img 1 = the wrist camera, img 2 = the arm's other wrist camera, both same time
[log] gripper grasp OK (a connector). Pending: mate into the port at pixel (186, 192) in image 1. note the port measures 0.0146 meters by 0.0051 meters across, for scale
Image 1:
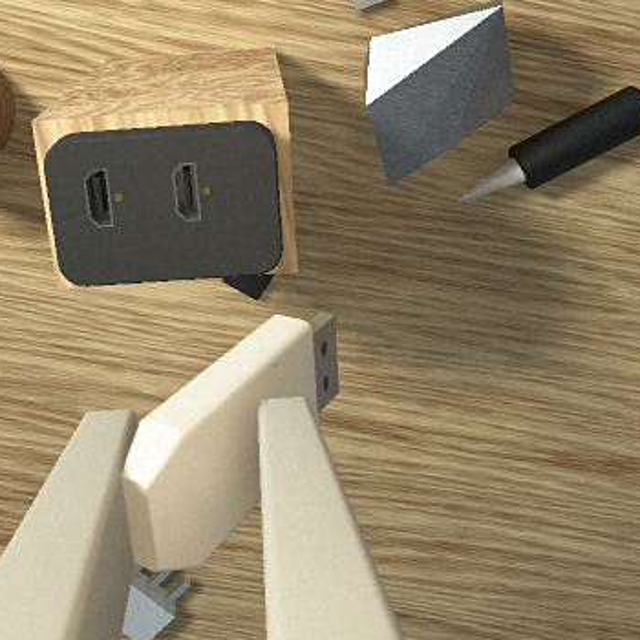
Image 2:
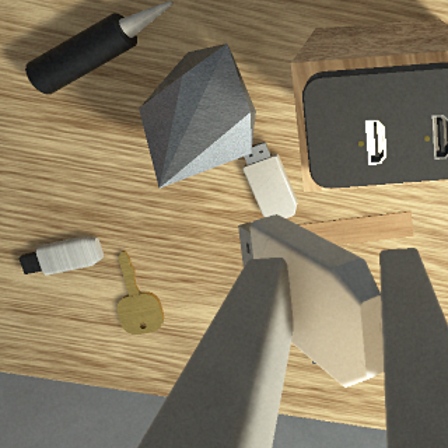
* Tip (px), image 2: (251, 253)

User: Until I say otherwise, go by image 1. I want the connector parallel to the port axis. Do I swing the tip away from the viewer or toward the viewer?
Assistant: Away

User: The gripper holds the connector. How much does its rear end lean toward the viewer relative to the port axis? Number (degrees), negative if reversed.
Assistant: -7
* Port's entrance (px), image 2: (376, 142)
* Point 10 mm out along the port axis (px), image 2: (377, 150)
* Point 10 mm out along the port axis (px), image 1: (183, 203)
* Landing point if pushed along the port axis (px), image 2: (293, 141)
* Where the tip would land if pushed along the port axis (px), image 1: (296, 194)
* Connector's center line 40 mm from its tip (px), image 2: (353, 322)
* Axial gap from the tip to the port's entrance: 89.2 mm

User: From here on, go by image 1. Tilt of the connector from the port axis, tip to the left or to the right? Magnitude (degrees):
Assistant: Right, 33°

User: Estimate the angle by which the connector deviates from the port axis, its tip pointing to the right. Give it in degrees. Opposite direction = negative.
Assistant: +33
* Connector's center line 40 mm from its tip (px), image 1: (170, 495)

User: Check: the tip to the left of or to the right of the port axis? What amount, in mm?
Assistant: Right, 28.7 mm

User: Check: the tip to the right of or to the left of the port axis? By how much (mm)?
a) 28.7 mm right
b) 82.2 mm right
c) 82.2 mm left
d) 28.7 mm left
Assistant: a
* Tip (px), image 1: (325, 350)

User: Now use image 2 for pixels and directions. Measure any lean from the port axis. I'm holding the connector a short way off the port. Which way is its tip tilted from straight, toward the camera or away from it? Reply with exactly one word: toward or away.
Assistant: away

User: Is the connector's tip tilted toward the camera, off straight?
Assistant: No.
